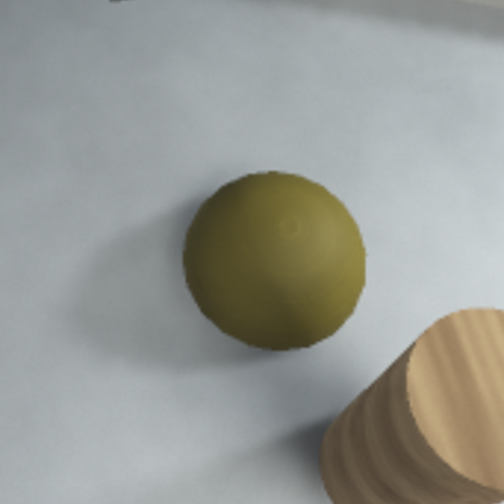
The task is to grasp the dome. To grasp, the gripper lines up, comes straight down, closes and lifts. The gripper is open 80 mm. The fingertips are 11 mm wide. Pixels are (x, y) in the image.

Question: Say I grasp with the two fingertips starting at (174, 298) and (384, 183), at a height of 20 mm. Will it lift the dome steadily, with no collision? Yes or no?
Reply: No
